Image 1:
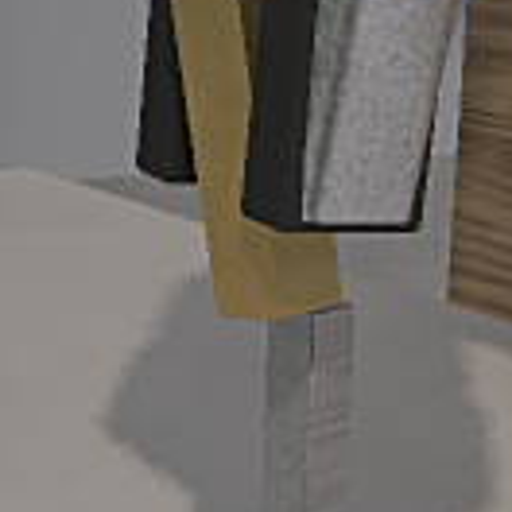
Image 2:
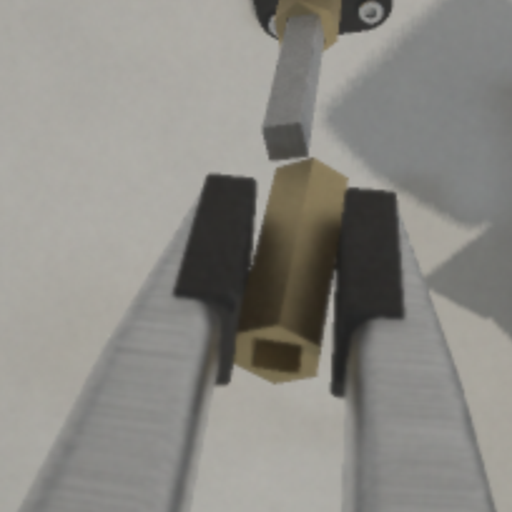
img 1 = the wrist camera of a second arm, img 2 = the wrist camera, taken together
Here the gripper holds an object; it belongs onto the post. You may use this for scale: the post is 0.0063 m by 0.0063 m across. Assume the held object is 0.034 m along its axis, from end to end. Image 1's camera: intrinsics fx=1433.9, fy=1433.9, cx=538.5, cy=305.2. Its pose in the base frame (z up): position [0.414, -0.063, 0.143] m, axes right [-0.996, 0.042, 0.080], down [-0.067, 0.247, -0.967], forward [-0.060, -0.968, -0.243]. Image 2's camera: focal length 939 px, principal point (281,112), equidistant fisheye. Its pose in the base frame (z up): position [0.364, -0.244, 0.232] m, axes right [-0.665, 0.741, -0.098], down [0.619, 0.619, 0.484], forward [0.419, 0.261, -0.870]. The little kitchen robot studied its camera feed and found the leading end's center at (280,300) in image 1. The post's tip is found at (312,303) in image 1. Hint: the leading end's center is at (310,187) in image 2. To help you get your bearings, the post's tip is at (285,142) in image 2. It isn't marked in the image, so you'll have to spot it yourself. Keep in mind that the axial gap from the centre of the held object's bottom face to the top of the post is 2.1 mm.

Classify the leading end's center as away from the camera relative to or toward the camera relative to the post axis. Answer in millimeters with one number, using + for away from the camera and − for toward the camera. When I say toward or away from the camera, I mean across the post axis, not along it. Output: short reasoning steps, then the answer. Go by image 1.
Image 1: leading end at (280,300), post at (312,303)
Image 2: leading end at (310,187), post at (285,142)
Let g be the gap along the axis, d the offset away from image 1's camera, and s the offset to the right in image 1
s ≈ -3.0 mm
In image 1 it looks 0.1 mm out along the axis: 0.97 g + 0.25 d = 0.1
In image 2 it looks 5.3 mm across the axis (right is positive): -0.89 d + 0.45 s = 5.3
Solving: g = 2.0 mm, d = -7.5 mm
Answer: -7.5

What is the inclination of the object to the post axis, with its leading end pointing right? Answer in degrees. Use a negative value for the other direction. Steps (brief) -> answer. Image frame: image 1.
Leading end at (280,300)
20 mm back along its center line: (252,89)
If it were straight, that would be at (288,88)
The difference has a component of 35.8 px left
At about 11.24 px/mm, that's 35.8 / 11.24 = 3.2 mm
Its rear end leans asin(3.2 / 20) = 9° that way, so its leading end points right
Answer: 9

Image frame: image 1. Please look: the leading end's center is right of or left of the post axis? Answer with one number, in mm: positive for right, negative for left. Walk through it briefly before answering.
Leading end at (280,300), post at (312,303)
Gap along the axis ≈ 2.1 mm
Pushed straight on, it lands at (279,322)
Its miss has a component of 31.6 px left
Scale that way ≈ 10.41 px/mm
Offset = 31.6 / 10.41 = 3.0 mm
Answer: -3.0

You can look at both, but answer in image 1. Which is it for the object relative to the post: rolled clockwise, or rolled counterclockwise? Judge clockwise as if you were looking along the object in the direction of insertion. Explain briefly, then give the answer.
Across its leading end, its midline runs from (222,317) to (336,285)
Matched to the post, that would run from (233,320) to (324,282)
So it's rolled about 16° clockwise
Answer: Clockwise
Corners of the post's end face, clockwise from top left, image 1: (266,302), (310,292), (357,305), (314,315)
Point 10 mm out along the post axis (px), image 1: (316,205)
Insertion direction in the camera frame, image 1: [-0.08, 0.97, 0.24]
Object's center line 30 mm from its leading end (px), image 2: (280,333)
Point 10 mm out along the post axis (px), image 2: (278,176)
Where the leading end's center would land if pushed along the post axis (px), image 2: (311,179)
